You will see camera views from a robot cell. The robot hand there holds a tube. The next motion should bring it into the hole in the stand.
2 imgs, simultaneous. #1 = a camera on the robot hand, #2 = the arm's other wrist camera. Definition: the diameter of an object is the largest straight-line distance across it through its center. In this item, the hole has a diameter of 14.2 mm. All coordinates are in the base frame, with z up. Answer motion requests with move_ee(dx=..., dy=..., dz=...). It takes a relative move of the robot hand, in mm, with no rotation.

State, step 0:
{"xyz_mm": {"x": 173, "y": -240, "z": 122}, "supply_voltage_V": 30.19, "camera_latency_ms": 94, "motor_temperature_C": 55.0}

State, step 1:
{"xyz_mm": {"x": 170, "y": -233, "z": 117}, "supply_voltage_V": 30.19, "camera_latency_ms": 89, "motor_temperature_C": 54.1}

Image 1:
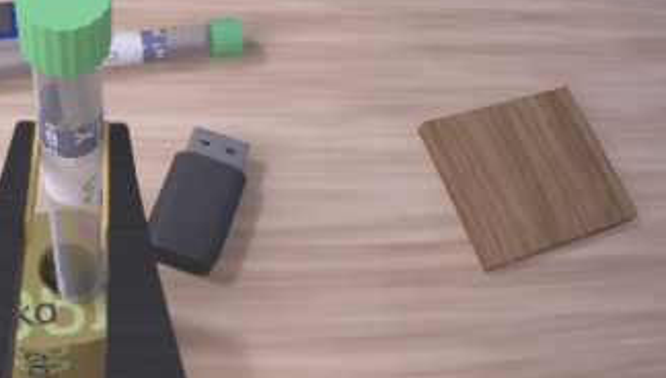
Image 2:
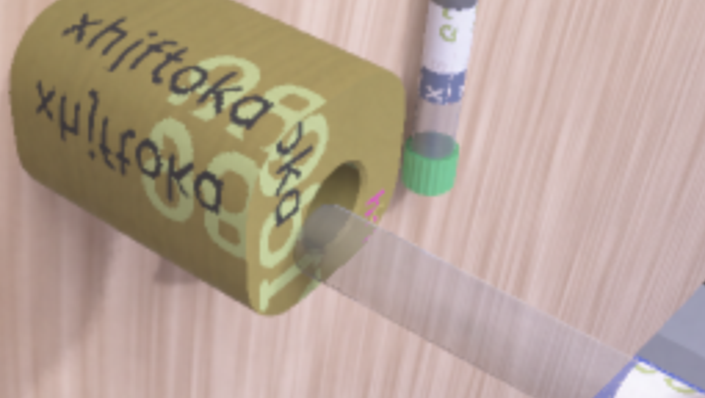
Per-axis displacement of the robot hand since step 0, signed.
{"x": -3, "y": 7, "z": -5}

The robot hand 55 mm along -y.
move_ee(dx=0, dy=-55, dz=0)
